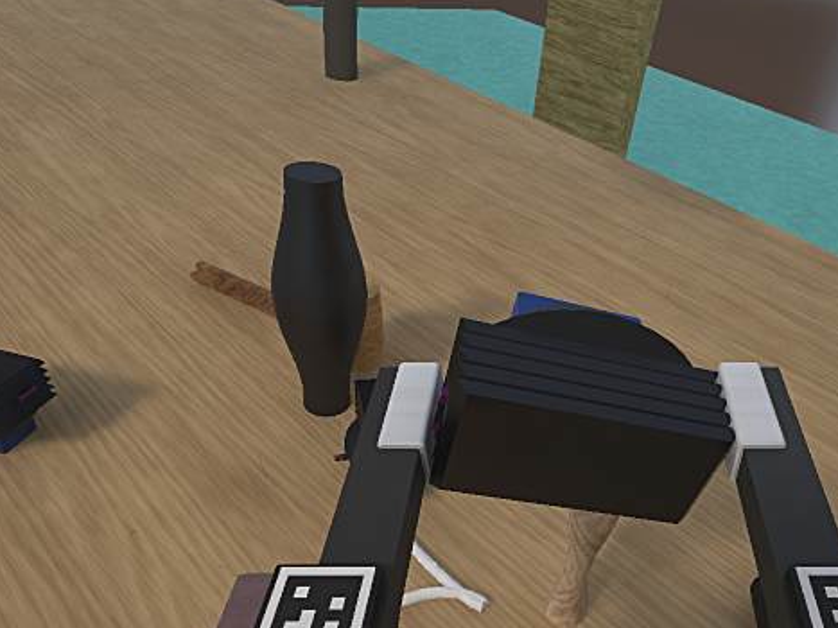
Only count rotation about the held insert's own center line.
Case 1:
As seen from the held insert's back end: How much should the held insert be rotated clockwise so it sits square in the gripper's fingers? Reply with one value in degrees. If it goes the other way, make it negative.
-18
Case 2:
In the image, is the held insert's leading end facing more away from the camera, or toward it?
Away
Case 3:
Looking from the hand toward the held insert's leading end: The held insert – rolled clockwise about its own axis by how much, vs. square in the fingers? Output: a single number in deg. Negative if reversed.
18
